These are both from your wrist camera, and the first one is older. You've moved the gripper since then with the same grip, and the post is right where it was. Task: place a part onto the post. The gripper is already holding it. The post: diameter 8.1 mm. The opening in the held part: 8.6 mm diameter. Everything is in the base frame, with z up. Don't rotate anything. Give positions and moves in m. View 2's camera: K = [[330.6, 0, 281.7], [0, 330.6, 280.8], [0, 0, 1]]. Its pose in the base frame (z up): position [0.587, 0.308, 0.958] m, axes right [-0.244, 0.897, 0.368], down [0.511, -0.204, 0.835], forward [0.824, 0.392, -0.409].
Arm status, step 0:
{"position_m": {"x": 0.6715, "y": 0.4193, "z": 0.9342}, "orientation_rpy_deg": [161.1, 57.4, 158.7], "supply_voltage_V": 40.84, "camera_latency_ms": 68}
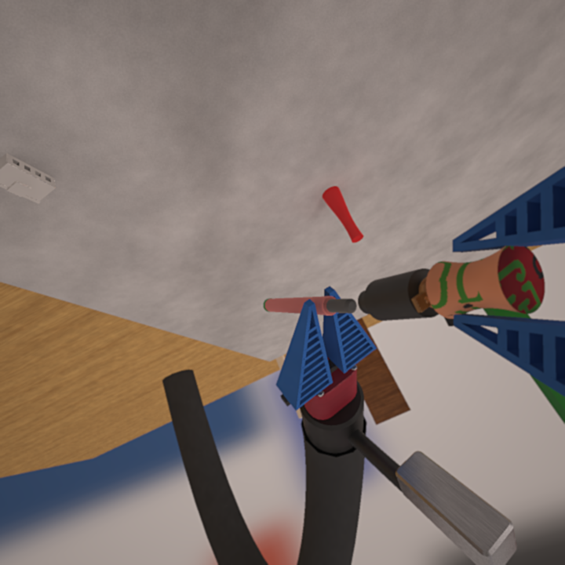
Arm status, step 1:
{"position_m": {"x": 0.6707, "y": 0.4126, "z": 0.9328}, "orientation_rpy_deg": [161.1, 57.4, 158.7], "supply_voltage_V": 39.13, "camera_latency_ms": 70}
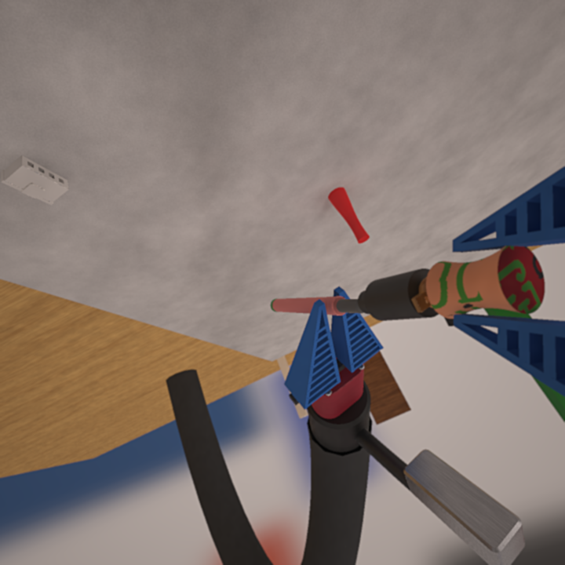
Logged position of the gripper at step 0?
{"x": 0.6715, "y": 0.4193, "z": 0.9342}
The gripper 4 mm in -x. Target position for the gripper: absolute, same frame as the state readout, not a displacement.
{"x": 0.6667, "y": 0.4126, "z": 0.9328}
